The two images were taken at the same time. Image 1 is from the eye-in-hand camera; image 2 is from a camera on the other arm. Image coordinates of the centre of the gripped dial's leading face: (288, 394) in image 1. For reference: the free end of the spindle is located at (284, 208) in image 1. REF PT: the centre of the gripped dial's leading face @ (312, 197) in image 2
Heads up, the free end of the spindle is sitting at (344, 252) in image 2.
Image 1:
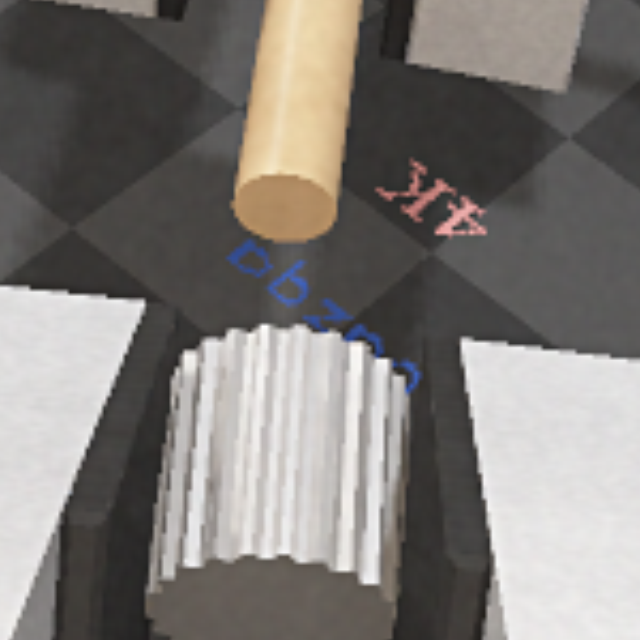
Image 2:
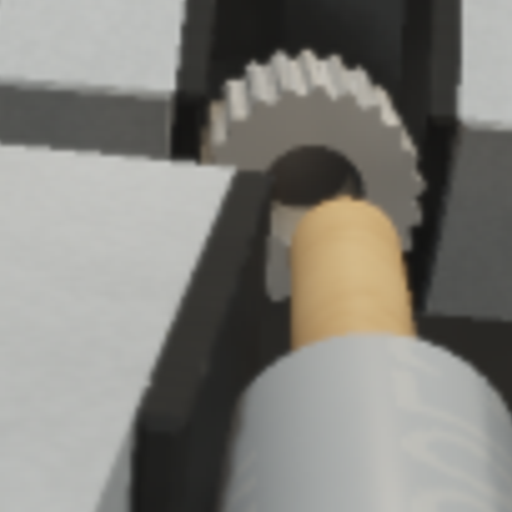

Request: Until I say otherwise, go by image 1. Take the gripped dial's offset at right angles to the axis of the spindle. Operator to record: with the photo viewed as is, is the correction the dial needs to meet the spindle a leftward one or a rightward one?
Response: Leftward
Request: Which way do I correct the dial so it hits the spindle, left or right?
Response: left
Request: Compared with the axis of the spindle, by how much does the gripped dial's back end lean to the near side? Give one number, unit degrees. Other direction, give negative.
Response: -3
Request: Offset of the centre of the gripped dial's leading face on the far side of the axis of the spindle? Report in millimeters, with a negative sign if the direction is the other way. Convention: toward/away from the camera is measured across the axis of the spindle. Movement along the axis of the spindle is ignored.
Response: 0.3
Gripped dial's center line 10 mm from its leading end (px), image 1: (278, 536)
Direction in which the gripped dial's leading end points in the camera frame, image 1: [0.00, -0.87, 0.50]
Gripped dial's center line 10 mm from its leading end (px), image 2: (304, 168)
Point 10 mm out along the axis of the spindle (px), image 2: (340, 211)
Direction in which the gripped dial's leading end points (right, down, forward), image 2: [0.20, 0.30, -0.93]
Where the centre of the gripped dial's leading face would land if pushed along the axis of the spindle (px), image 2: (315, 256)
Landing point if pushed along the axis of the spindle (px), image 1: (310, 215)
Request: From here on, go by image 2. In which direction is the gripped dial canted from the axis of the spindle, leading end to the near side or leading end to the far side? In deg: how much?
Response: 2° to the near side
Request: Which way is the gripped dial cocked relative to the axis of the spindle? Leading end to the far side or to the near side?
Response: Near side
